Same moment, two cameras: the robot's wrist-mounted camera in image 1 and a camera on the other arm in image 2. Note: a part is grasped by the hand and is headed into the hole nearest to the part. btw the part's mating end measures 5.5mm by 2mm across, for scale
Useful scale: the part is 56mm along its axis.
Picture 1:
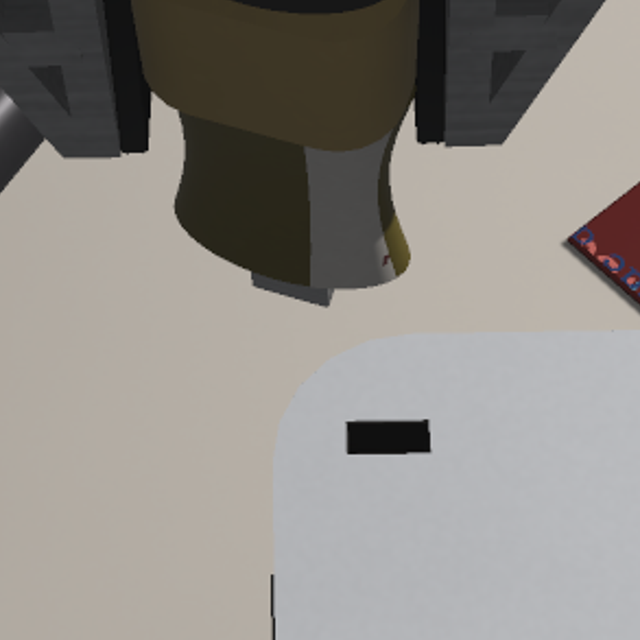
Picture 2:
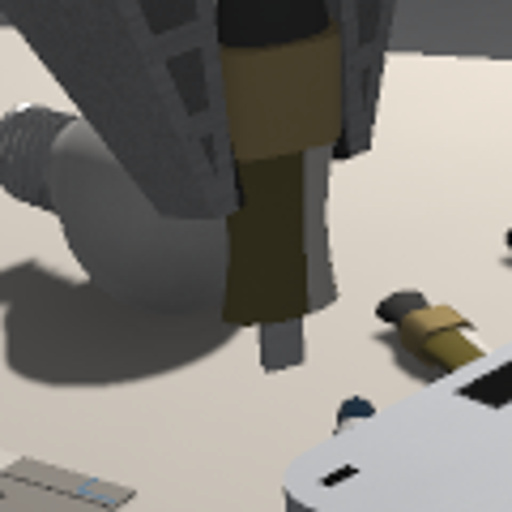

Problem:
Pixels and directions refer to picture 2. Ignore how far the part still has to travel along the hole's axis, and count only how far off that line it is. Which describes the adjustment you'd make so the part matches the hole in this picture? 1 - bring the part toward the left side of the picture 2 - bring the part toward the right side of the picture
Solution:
2

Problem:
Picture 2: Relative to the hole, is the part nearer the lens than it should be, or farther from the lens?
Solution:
Nearer

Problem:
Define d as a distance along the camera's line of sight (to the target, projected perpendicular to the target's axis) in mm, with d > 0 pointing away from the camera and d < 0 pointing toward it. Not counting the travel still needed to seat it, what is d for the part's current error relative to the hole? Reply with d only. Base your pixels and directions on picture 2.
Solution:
-3.2

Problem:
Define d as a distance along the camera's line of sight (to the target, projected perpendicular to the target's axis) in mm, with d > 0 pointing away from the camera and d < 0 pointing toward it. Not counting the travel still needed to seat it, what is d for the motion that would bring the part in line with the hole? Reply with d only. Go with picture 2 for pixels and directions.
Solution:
3.2

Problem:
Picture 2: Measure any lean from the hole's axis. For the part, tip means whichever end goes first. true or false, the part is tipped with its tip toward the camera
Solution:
false

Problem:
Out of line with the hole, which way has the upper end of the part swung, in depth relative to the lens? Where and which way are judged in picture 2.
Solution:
Toward the lens

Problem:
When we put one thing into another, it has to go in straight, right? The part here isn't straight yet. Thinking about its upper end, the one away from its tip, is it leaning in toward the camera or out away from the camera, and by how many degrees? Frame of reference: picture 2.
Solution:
In toward the camera, 6.3 degrees.

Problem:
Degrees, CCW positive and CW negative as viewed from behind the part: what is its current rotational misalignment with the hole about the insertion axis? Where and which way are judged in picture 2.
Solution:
-19.2°

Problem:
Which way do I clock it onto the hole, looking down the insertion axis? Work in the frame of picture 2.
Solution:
Counterclockwise

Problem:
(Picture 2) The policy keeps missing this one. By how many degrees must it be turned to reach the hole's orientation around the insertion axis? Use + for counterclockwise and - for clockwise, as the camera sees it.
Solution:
19.2°

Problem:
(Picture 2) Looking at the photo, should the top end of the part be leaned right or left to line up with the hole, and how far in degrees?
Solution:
Left, 3.4°

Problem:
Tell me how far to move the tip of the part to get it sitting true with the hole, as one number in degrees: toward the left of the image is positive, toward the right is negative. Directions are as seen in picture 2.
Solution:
-3.4°

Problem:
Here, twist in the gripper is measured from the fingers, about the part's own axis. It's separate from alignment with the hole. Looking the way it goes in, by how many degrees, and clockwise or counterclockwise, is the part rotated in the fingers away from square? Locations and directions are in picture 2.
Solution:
It's rotated 19.2° clockwise away from square.

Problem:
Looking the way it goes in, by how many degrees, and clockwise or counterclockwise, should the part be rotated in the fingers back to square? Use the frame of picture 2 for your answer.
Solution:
It should be rotated 19.2° counterclockwise back to square.

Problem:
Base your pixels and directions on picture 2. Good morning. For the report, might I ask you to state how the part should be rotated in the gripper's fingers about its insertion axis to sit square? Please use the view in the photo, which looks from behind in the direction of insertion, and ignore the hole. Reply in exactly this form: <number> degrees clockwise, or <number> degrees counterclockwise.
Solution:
19.2 degrees counterclockwise
